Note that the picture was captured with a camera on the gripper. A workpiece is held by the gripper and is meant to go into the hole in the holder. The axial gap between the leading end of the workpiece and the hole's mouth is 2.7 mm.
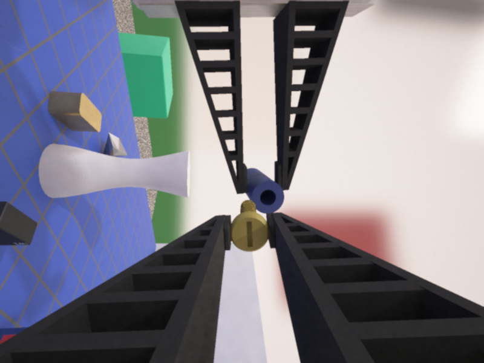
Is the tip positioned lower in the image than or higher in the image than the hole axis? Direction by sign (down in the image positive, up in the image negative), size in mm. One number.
3.9
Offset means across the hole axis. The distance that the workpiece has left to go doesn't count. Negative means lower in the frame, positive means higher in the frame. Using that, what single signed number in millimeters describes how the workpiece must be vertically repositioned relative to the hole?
+3.9 mm
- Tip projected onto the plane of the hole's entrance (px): [247, 205]
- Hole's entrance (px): [268, 197]
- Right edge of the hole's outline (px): [275, 197]
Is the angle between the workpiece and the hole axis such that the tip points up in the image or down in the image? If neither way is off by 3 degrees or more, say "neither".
neither
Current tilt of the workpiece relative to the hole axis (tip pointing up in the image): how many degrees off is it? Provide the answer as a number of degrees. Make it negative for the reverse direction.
1
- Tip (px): [247, 206]
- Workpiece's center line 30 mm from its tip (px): [249, 227]
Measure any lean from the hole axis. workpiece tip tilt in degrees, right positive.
7
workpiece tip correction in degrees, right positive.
-7
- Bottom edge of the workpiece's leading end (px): [247, 213]
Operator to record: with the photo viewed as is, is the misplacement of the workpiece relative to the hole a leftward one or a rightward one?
Leftward
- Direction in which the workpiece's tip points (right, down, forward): [0.00, -0.19, 0.98]
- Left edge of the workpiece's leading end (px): [240, 206]
